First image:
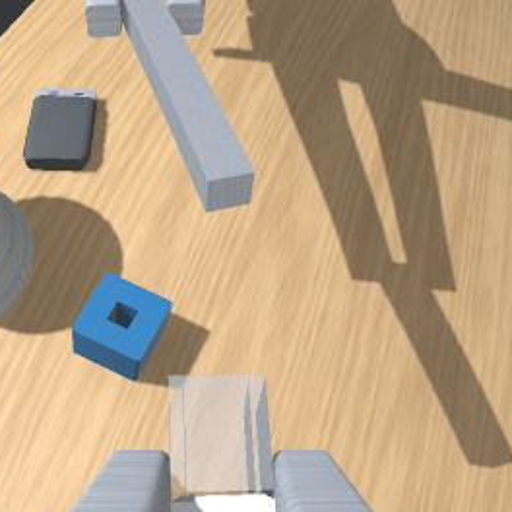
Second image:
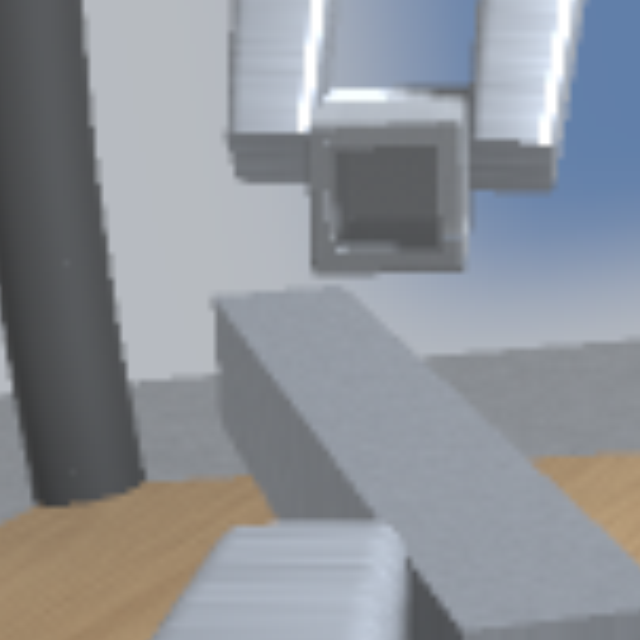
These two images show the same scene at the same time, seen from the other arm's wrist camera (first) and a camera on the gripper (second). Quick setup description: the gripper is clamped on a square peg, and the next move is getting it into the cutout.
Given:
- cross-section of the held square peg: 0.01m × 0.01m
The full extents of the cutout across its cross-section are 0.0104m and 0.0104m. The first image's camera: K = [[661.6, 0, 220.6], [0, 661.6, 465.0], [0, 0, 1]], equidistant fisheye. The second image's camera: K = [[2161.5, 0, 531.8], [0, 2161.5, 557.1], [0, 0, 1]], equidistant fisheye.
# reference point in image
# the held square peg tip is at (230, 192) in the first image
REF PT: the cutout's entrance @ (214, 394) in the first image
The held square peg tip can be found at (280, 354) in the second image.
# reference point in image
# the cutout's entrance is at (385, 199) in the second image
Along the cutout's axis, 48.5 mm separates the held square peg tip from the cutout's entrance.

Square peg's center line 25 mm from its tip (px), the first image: (194, 117)
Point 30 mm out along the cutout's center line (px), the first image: (208, 250)
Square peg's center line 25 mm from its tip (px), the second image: (344, 433)
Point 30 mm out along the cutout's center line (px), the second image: (363, 256)
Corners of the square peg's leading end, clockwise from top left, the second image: (213, 296), (341, 285), (347, 410), (220, 423)
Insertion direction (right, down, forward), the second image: [0.00, -0.32, 0.95]
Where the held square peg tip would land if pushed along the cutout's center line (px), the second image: (333, 239)
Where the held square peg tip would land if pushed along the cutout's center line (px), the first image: (244, 403)
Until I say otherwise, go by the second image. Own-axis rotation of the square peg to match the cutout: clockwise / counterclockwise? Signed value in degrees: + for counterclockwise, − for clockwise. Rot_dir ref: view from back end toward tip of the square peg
0
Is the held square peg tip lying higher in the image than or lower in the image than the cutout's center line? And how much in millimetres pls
4.0 mm lower
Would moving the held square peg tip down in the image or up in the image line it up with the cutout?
Up
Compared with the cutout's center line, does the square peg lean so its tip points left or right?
Left
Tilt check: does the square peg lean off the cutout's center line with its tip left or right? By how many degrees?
16 degrees left
